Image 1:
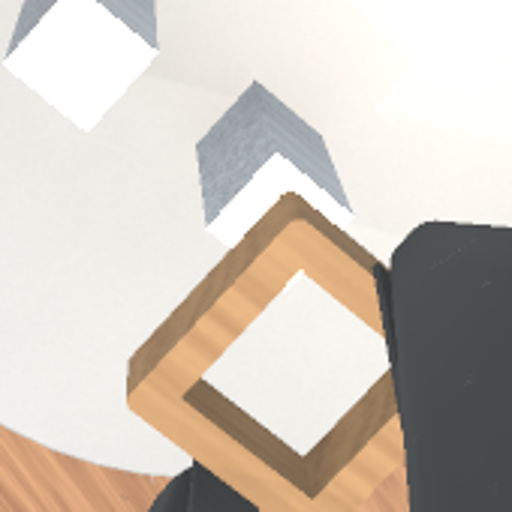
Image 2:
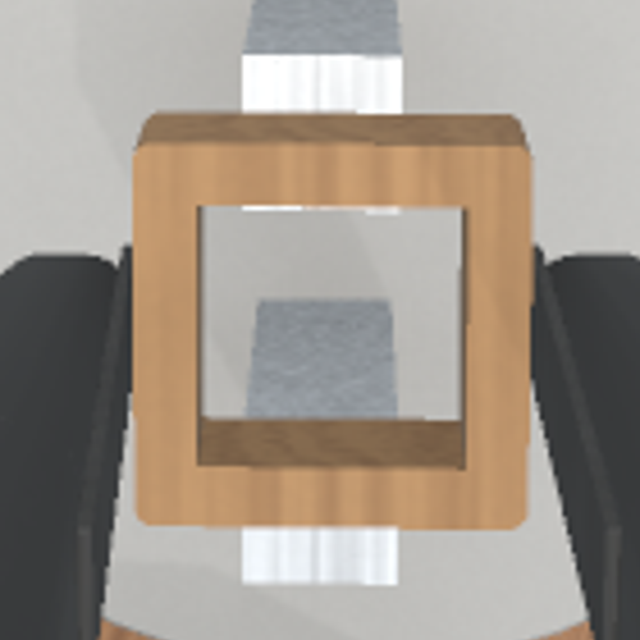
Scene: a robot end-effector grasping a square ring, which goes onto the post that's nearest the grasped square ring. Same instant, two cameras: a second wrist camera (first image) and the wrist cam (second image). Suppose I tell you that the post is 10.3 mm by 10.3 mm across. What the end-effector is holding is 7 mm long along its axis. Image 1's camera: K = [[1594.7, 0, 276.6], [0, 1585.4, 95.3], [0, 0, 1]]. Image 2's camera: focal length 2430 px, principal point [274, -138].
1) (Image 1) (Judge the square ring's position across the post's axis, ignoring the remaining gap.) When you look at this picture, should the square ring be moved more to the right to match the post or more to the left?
right
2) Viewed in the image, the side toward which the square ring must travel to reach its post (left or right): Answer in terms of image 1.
Right
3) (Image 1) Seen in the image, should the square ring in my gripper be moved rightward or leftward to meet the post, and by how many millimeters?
Rightward, 1.3 mm
